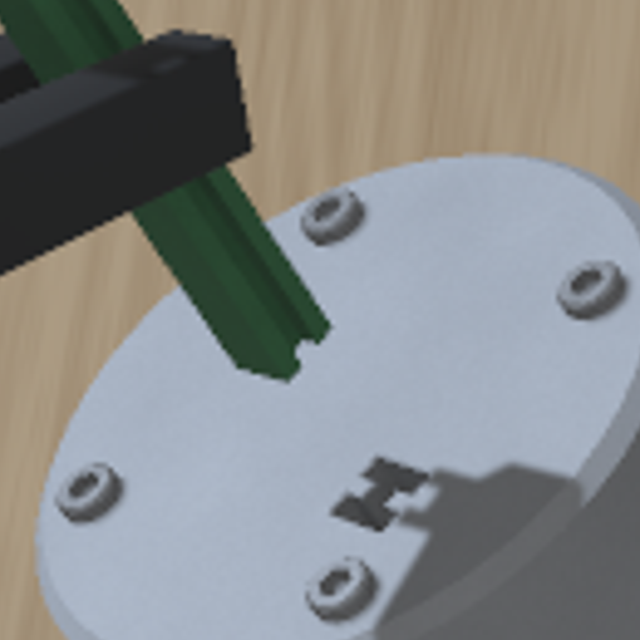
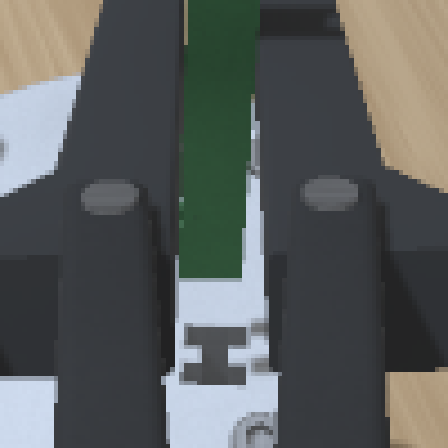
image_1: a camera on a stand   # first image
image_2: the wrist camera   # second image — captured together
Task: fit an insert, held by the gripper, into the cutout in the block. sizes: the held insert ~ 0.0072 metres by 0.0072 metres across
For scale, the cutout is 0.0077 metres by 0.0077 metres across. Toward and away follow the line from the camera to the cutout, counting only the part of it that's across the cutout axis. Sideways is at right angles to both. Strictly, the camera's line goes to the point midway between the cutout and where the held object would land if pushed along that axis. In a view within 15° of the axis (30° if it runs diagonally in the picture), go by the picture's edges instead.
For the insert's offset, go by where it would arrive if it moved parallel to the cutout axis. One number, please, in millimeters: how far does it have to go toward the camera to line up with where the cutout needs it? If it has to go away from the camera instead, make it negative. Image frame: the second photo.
+0.8 mm
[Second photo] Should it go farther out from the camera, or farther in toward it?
Farther in toward the camera, 0.8 mm.
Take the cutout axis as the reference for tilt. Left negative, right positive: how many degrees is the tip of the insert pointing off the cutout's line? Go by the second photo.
-2°
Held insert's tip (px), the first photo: (284, 348)
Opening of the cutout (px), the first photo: (379, 493)
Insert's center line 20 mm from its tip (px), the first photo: (187, 202)
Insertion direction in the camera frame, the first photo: [0.43, 0.69, 0.59]
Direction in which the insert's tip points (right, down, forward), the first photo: [0.41, 0.68, 0.61]
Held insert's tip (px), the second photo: (210, 251)
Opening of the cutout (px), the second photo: (215, 354)
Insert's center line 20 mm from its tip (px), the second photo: (215, 143)
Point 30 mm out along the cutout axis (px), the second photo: (213, 204)
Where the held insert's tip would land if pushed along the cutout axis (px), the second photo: (211, 348)
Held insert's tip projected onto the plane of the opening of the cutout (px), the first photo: (380, 486)
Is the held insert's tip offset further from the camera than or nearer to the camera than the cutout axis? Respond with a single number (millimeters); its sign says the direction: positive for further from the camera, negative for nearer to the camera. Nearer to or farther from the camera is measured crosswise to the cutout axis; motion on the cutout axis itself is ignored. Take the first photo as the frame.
0.8
